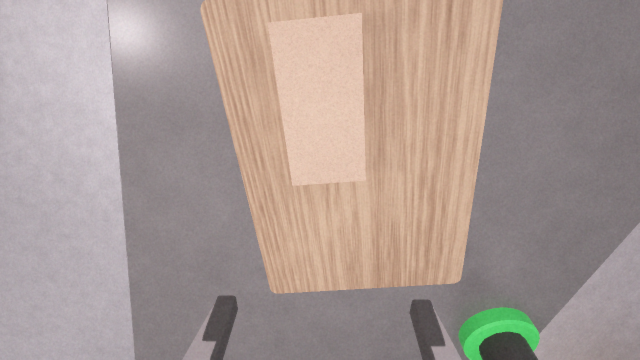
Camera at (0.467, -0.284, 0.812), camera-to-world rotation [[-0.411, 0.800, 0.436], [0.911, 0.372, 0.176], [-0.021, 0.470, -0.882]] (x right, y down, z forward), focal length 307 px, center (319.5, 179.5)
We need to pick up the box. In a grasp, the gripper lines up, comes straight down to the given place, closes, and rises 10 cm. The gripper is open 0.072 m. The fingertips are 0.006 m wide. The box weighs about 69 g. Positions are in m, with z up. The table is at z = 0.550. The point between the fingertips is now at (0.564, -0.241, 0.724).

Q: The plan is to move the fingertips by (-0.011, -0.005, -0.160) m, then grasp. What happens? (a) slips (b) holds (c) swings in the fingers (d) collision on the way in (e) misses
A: b

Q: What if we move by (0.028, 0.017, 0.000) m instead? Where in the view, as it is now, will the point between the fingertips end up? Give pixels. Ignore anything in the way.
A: (331, 353)

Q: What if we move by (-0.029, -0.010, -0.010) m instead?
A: (330, 231)

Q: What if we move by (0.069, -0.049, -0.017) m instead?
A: (186, 331)

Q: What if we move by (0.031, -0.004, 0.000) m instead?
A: (287, 343)
